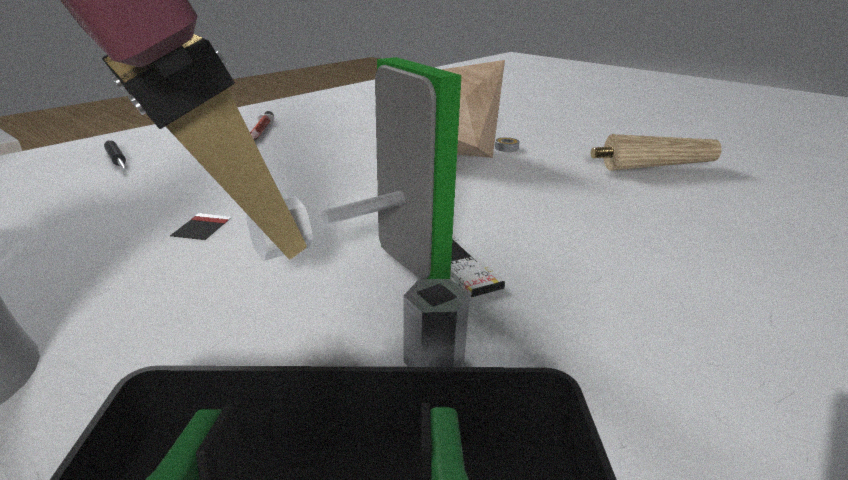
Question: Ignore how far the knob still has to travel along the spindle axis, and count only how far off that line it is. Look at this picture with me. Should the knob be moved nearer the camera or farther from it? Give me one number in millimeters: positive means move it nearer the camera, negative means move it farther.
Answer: +2.2 mm
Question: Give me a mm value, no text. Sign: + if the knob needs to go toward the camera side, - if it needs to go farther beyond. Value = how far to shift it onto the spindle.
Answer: 2.2
